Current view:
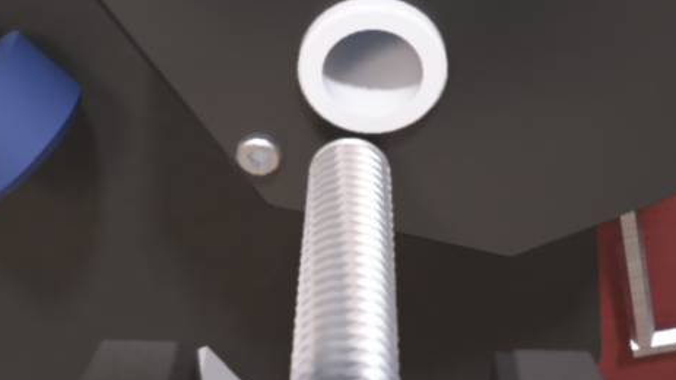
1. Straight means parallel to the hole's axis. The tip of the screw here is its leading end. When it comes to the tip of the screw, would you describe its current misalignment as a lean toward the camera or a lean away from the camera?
Away

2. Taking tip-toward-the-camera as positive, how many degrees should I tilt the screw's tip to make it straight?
3 degrees

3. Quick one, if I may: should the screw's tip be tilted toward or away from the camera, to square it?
Toward

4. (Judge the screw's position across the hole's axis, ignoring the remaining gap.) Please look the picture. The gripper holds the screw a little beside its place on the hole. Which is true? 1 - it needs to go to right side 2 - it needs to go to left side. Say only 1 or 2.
1

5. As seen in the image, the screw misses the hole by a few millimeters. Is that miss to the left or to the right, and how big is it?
To the left, 2.5 mm

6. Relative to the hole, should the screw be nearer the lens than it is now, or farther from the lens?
Nearer
